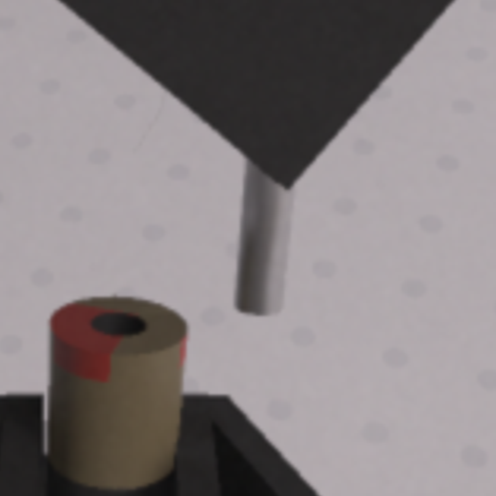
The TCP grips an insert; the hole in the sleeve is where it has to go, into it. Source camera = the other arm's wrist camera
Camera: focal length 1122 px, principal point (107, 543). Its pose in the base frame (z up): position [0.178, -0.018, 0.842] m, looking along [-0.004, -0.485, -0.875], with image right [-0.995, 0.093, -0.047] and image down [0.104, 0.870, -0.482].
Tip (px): (258, 307)
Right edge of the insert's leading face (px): (283, 309)
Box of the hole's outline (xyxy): [90, 312, 147, 336]
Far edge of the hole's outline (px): (121, 312)
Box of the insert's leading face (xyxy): [233, 299, 283, 316]
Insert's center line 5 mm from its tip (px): (264, 236)
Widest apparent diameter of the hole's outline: 57 px
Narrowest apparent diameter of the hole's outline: 24 px
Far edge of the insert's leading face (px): (257, 300)
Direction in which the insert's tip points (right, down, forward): [-0.02, 0.86, 0.50]
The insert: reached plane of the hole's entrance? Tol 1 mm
Yes
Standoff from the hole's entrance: 1 mm
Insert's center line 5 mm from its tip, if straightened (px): (267, 238)
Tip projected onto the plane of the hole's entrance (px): (257, 314)
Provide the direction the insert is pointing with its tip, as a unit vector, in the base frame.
[0.11, 0.50, -0.86]
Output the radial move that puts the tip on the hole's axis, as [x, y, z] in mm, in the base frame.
[9.9, 1.2, 2.0]
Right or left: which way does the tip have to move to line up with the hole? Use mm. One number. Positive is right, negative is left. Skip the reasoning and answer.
-10
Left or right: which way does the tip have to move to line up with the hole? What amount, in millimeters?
10 mm left
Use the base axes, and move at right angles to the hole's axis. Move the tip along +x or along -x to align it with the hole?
+x
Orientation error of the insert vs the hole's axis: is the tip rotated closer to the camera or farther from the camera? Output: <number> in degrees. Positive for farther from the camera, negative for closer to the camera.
-5
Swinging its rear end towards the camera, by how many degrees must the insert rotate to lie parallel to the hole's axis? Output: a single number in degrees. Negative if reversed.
5
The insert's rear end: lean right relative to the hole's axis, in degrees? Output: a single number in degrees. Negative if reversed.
-2
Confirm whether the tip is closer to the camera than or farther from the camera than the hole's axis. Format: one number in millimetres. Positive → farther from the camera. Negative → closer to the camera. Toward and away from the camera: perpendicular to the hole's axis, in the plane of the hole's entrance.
3
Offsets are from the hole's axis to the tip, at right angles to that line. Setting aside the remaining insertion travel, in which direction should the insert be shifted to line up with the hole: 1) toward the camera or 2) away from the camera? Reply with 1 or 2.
1
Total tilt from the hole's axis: 5 degrees
